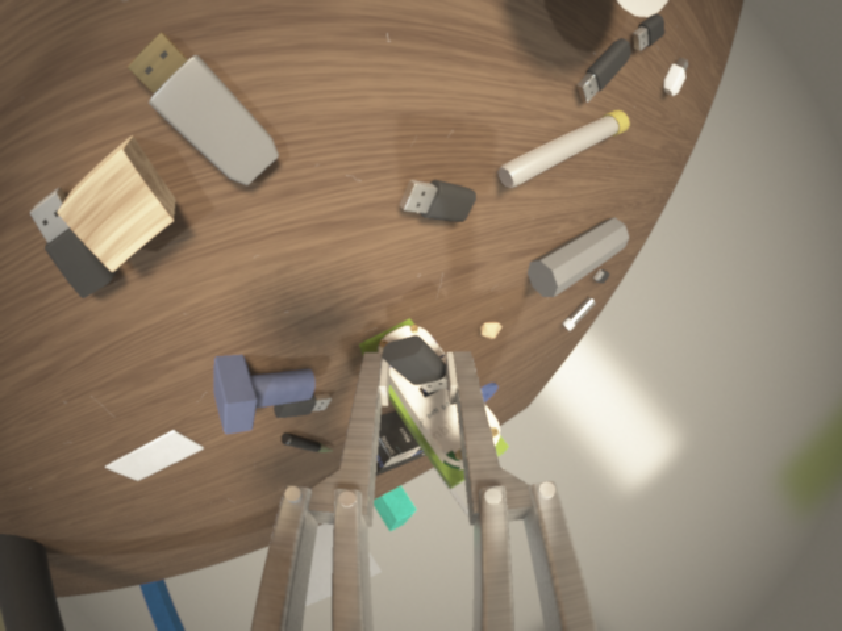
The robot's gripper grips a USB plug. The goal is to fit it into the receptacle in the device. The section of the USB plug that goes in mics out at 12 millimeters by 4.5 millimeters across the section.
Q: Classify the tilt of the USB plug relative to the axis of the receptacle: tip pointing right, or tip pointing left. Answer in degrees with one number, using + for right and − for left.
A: 26

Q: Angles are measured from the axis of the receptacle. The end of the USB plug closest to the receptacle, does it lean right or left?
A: It leans right.

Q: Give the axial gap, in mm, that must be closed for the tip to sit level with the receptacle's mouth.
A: 5.2 mm

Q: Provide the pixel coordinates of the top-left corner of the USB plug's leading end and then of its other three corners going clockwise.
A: [427, 383], [452, 377], [452, 387], [427, 392]

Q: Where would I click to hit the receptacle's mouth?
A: [433, 386]

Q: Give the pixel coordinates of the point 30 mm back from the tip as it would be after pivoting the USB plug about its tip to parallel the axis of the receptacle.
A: [443, 350]

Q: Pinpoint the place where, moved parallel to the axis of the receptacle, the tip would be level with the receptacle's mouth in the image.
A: [439, 390]

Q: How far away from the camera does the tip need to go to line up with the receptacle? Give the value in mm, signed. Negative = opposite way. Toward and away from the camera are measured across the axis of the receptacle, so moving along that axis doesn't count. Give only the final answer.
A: 1.8

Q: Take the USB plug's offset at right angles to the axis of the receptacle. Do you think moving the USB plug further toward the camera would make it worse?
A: Yes

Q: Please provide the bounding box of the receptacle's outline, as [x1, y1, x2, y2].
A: [419, 375, 448, 397]

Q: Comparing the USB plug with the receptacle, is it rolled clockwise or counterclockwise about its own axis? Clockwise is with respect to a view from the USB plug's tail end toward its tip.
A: Clockwise

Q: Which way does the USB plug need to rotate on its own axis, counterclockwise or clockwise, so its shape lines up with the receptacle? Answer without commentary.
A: Counterclockwise

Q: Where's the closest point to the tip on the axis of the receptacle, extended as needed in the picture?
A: [433, 381]

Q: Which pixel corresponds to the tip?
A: [440, 385]
